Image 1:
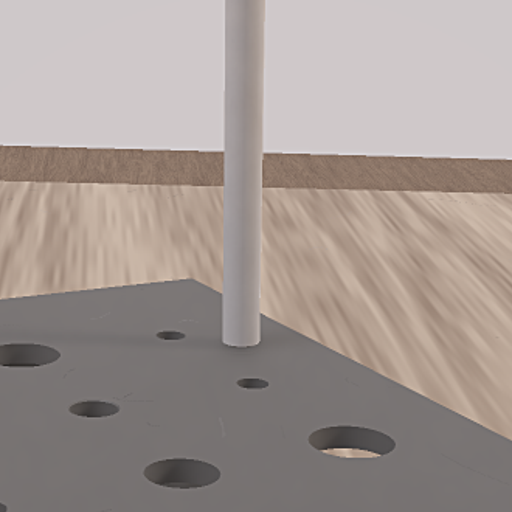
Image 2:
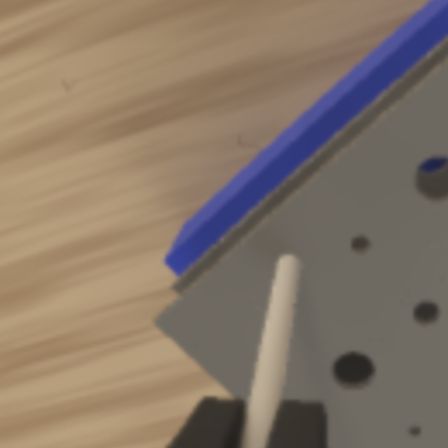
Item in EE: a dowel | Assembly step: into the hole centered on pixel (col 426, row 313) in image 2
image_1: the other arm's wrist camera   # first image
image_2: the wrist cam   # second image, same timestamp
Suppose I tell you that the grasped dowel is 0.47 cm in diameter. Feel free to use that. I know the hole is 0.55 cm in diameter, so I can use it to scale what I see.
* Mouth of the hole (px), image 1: (93, 408)
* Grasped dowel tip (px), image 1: (241, 342)
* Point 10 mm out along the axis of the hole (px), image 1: (94, 321)
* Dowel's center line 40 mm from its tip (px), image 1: (245, 18)
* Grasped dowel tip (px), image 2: (289, 265)
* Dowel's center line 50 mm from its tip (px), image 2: (265, 398)
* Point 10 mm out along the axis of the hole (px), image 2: (430, 335)
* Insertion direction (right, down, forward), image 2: [0.05, -0.41, 0.91]
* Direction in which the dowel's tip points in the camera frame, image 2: [0.05, -0.44, 0.90]
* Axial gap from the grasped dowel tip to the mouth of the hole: 0.2 mm
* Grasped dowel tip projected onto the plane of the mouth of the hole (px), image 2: (289, 264)
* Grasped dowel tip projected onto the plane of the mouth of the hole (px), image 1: (240, 344)

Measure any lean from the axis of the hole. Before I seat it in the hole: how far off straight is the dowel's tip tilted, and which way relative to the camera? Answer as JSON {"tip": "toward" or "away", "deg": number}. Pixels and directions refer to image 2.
{"tip": "toward", "deg": 2}

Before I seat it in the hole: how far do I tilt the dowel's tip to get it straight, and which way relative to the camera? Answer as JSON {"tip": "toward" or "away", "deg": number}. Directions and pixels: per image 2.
{"tip": "away", "deg": 2}

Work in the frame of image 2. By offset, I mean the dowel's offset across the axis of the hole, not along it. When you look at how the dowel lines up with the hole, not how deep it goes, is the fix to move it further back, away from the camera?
Yes

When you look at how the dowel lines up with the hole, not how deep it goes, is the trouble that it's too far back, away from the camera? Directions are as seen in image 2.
No

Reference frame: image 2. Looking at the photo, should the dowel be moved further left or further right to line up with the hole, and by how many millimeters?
Further right, 28.1 mm

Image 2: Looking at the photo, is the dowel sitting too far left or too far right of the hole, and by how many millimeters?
Too far left, 28.1 mm

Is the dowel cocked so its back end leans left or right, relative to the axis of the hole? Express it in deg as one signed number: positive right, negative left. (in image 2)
0

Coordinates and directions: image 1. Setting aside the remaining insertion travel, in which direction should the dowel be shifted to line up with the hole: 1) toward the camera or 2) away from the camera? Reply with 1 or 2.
1

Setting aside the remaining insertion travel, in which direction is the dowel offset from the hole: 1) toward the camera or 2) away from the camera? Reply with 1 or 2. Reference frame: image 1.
2
